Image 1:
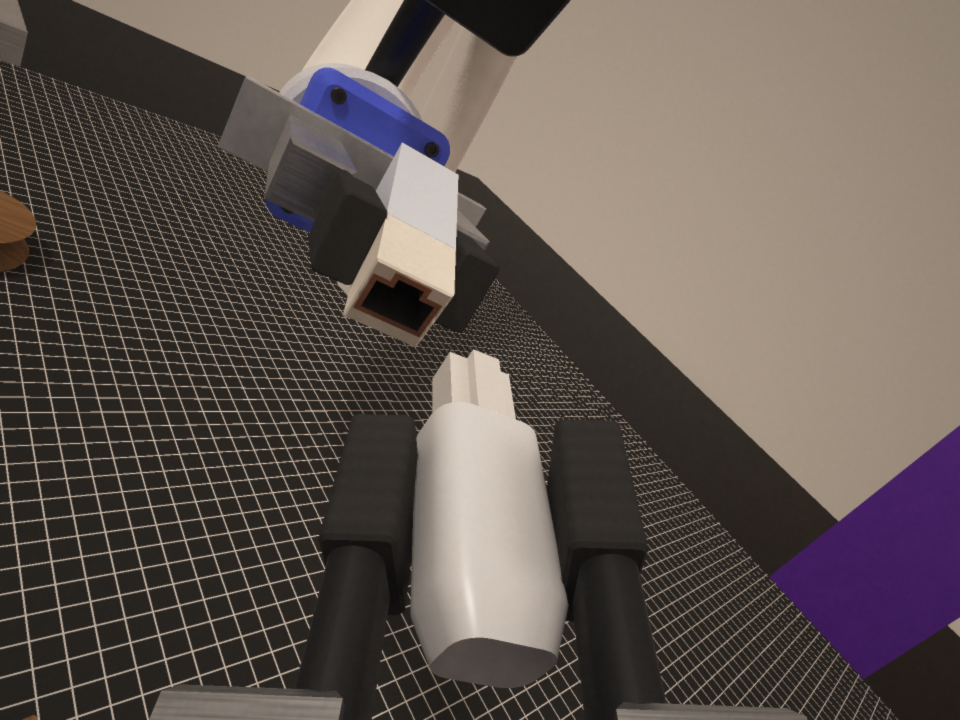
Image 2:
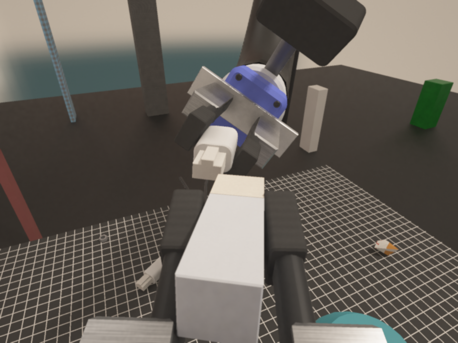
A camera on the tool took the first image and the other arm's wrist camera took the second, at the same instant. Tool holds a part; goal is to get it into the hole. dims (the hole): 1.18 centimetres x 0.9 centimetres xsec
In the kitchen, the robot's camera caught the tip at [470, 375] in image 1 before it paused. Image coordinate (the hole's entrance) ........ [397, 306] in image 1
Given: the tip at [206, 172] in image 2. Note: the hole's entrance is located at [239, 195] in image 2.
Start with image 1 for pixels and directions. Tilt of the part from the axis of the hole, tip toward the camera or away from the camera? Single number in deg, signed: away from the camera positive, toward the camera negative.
4
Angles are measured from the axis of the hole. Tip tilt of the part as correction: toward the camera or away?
As correction, the tip should be tilted 4° toward the camera.
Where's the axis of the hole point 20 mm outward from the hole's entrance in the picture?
[386, 382]
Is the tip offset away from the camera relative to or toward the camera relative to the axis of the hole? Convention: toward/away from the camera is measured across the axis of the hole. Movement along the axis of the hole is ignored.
Away
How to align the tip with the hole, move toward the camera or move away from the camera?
Toward
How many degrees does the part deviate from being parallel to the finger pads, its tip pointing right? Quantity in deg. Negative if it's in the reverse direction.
-5
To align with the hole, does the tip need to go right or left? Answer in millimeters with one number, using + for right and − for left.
-14.0
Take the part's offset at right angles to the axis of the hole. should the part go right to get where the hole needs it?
no
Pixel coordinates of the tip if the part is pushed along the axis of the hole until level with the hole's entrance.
[470, 328]
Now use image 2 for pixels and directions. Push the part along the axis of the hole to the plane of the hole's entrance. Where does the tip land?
[199, 185]
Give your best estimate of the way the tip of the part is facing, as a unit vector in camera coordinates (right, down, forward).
[-0.12, 0.41, -0.90]
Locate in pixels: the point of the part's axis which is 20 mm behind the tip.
[214, 154]
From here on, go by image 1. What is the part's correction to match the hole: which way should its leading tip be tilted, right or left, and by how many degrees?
Right, 3 degrees
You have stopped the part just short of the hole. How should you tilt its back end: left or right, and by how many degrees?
Left, 3°
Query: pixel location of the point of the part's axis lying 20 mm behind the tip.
[477, 463]
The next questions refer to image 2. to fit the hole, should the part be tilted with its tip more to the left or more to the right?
left
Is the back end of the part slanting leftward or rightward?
It slants leftward.
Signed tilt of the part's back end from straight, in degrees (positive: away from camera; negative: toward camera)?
-4°
